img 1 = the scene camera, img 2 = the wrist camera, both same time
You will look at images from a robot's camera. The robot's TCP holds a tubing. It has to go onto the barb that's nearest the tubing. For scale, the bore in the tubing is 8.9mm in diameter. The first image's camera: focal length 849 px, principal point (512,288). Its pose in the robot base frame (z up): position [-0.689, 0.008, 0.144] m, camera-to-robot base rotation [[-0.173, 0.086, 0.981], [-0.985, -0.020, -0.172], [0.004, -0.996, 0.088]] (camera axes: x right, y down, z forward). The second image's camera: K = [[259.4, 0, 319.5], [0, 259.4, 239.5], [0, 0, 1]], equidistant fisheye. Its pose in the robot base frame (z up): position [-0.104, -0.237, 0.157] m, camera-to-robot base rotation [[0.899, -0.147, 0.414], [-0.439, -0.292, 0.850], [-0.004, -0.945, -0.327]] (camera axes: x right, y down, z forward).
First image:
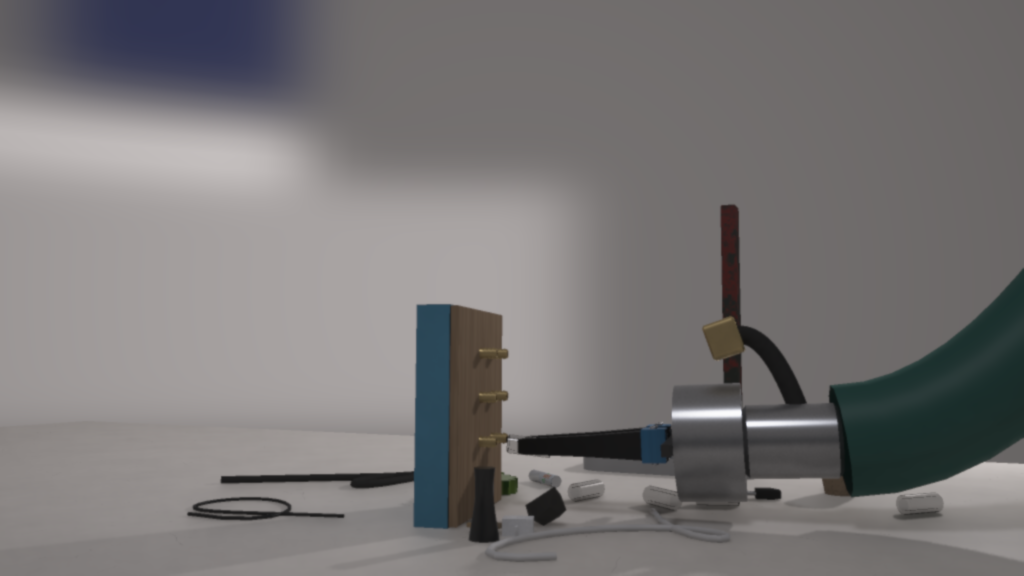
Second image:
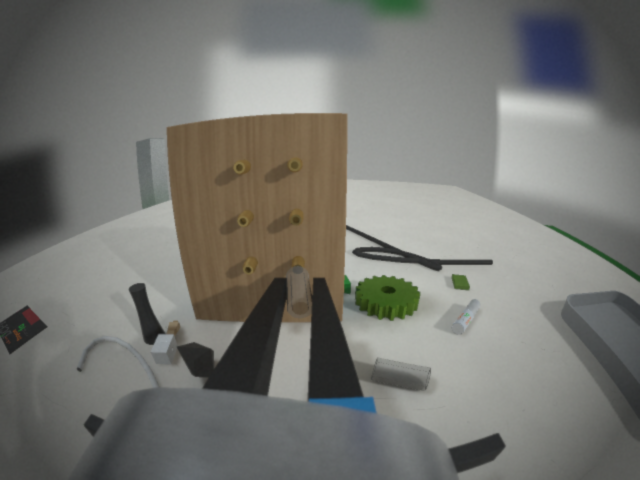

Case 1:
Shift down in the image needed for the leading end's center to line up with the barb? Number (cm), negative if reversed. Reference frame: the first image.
-0.38

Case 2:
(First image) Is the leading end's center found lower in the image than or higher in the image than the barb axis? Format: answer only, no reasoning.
lower

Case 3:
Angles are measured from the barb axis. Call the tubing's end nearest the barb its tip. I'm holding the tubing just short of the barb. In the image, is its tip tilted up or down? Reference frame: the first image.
Up

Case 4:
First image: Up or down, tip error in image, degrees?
Up 5.3°

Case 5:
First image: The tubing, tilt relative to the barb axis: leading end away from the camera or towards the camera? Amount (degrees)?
towards, 5.1 deg

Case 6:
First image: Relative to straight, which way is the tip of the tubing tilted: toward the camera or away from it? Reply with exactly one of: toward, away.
toward
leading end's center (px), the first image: (508,443)
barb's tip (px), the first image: (507,438)
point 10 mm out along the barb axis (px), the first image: (520,438)
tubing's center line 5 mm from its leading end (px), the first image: (514,444)
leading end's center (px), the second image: (297,275)
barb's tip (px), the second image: (297,269)
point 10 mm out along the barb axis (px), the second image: (297,276)
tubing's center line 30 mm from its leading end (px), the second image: (300,306)
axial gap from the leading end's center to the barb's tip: 0.10 cm
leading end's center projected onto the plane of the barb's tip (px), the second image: (297,274)
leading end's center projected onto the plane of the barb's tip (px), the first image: (507,443)
